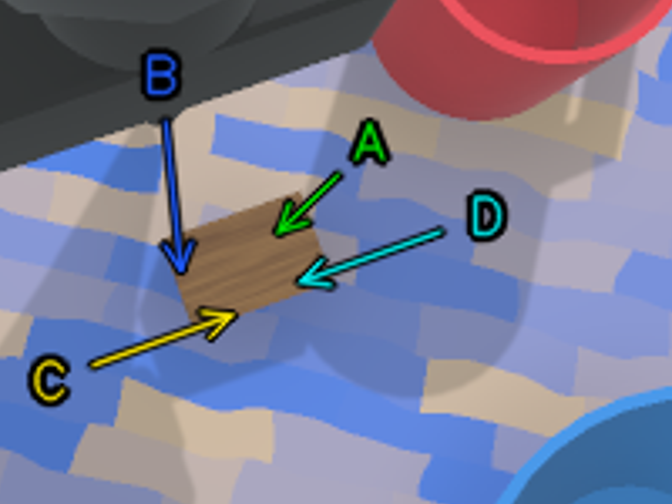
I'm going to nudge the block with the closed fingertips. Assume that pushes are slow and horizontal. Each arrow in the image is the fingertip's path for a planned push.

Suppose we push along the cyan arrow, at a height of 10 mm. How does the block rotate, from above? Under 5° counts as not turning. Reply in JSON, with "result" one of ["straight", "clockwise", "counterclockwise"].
{"result": "clockwise"}

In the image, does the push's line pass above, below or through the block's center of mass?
Below it

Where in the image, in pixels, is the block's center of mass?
(245, 262)

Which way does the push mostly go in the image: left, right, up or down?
left

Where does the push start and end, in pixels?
From (440, 231) to (301, 281)
